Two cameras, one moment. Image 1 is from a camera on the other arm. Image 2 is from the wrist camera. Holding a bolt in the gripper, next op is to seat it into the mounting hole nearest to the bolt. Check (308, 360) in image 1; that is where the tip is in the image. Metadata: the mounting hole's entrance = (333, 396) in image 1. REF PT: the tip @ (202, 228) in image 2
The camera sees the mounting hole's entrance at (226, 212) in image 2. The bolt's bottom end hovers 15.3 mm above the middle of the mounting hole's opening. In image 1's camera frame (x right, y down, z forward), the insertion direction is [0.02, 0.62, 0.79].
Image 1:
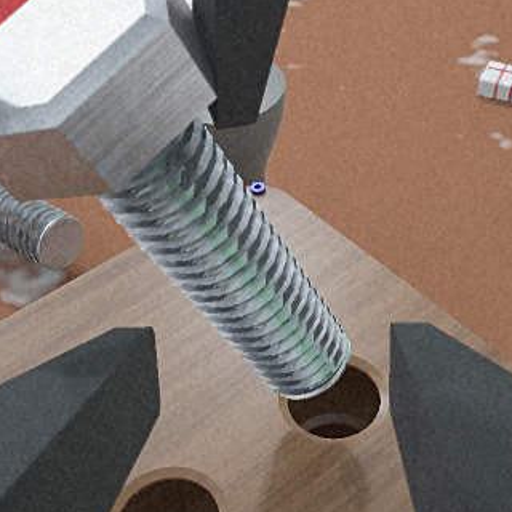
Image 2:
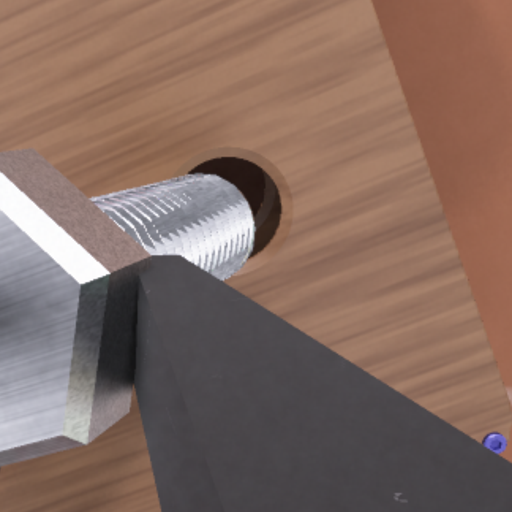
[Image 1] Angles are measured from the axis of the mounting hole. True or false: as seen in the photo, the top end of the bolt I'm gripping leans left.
True
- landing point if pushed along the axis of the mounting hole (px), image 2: (197, 211)
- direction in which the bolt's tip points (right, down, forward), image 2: [0.46, -0.19, 0.87]
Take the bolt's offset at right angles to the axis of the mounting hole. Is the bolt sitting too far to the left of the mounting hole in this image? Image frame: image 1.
Yes
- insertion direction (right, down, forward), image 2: [0.09, -0.27, 0.96]
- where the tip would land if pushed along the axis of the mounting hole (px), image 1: (310, 402)
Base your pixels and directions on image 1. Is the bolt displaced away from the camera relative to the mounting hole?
No
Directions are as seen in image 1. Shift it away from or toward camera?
Away
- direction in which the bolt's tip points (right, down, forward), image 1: [0.39, 0.52, 0.76]
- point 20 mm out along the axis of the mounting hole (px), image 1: (332, 340)
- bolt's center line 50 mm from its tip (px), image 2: (81, 277)
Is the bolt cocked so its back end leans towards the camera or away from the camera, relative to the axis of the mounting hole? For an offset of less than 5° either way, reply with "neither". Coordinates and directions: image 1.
neither
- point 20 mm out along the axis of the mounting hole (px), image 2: (235, 235)
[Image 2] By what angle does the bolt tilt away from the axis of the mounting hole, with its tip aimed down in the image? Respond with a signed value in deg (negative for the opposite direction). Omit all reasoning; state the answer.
3
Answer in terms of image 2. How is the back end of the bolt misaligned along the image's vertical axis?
Tilted up
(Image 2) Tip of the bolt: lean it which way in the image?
Left
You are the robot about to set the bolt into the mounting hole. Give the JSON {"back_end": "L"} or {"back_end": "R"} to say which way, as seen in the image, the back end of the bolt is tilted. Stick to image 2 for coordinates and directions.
{"back_end": "L"}
